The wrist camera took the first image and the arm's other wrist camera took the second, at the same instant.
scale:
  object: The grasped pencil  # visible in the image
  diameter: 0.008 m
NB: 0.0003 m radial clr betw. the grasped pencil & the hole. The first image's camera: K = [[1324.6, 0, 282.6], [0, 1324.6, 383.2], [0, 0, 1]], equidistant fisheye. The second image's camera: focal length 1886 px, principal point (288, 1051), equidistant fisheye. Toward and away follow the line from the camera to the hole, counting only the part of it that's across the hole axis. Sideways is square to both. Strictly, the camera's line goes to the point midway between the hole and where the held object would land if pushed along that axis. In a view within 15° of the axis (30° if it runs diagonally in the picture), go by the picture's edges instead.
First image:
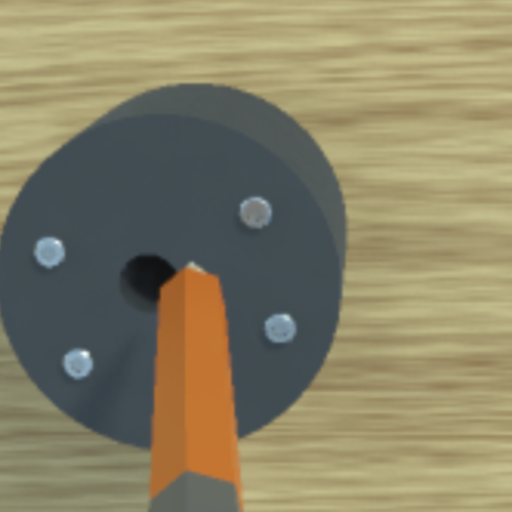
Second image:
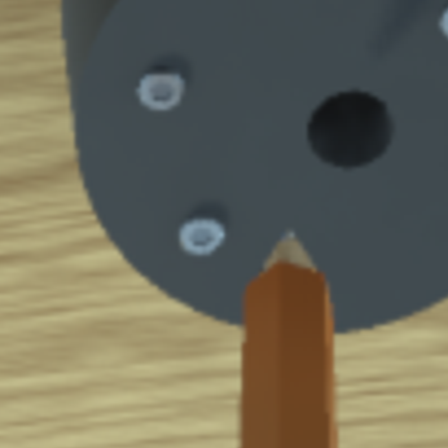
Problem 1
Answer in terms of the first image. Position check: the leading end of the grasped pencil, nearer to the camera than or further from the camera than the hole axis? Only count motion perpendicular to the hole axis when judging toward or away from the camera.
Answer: nearer

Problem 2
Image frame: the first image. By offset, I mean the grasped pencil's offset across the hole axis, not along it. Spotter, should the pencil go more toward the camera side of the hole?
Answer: No

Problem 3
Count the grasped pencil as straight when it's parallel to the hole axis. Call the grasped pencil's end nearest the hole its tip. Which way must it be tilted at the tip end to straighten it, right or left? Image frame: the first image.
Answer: right

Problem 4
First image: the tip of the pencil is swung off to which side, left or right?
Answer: left
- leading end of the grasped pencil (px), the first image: (192, 266)
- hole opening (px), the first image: (149, 283)
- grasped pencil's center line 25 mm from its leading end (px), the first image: (193, 330)
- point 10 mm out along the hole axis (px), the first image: (136, 304)
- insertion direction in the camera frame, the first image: [0.07, -0.34, 0.94]
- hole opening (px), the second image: (350, 129)
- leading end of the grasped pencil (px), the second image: (288, 235)
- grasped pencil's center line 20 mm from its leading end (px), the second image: (288, 334)
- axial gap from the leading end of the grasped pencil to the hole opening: 11.4 mm
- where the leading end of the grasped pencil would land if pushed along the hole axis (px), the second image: (272, 184)
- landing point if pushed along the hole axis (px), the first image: (203, 245)
